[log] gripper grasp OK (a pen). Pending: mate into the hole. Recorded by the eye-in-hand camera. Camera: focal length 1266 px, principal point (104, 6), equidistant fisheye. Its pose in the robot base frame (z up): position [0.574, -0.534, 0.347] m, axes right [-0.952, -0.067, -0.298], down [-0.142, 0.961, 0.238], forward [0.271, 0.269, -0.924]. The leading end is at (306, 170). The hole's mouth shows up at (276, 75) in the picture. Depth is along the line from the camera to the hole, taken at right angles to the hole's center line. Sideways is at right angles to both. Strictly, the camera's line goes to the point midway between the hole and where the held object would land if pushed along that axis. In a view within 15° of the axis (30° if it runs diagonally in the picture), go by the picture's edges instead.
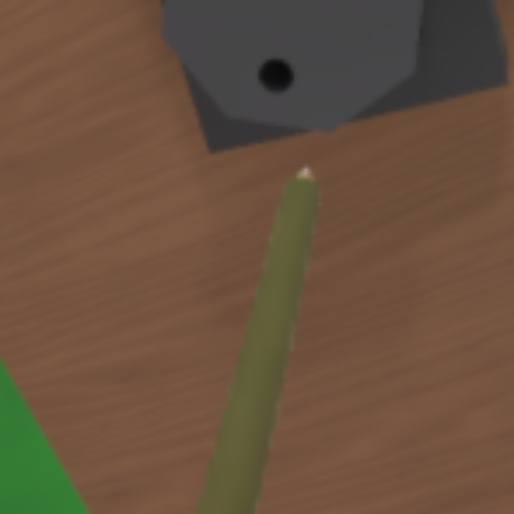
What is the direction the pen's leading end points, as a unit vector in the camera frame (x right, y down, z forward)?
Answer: [0.23, -0.28, 0.93]
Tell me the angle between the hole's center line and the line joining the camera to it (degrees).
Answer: 20
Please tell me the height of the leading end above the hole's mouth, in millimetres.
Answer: 36.9
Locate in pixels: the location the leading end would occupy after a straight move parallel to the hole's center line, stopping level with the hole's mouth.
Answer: (330, 114)
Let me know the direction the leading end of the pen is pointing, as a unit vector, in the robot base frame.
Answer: [0.07, -0.04, -1.00]
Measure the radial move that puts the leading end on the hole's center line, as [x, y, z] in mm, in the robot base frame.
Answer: [14.0, -7.7, 0.0]
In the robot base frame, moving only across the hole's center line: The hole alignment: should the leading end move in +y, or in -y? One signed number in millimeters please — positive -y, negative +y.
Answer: 7.7
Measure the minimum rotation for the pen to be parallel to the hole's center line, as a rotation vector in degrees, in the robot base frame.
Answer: [2, 4, 0]
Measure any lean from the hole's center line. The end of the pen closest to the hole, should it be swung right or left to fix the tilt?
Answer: It should be swung right.
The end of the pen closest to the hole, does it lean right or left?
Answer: It leans left.
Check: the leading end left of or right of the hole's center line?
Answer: Right
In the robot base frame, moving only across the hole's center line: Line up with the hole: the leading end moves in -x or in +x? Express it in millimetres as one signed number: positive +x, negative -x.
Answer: 14.0
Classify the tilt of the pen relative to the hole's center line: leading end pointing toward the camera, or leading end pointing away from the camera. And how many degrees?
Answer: 1 deg toward
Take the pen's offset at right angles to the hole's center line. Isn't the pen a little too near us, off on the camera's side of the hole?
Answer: No
